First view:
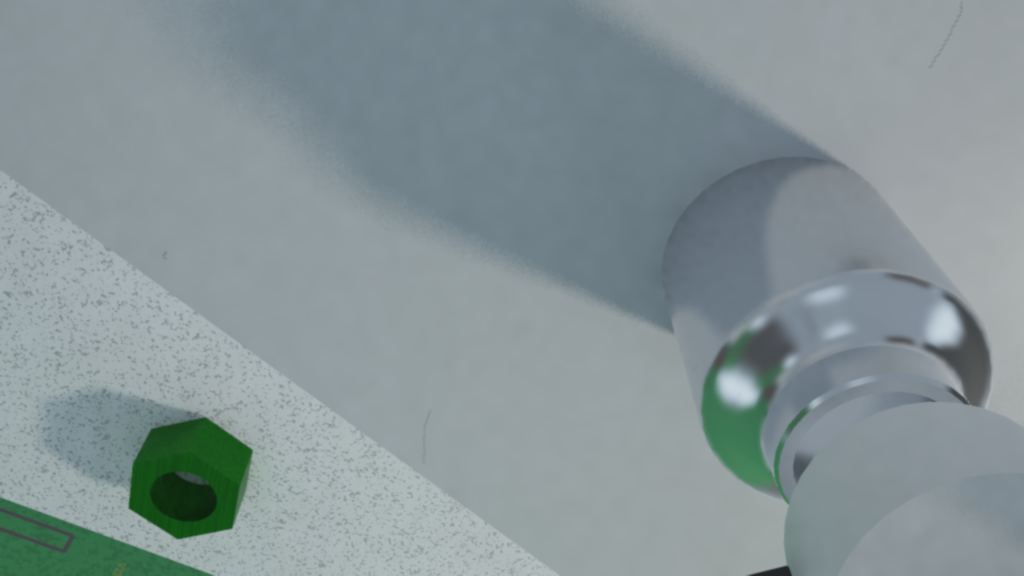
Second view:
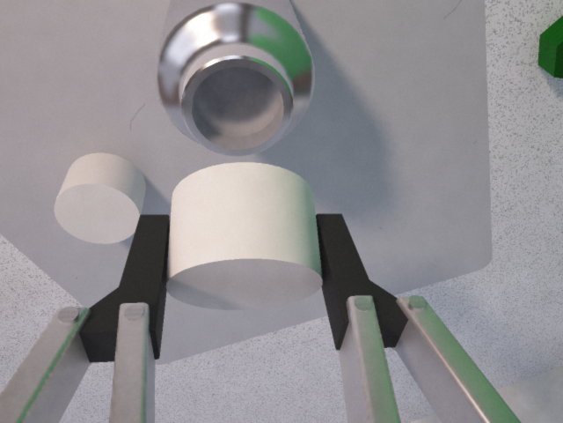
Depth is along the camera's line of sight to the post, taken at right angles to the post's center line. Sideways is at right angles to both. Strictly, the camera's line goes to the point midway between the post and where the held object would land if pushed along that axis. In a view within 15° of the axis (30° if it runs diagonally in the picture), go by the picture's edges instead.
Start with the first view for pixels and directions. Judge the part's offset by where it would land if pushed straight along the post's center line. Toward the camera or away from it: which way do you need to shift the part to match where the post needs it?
Away
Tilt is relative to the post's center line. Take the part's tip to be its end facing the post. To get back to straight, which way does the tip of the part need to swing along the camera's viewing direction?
Toward the camera
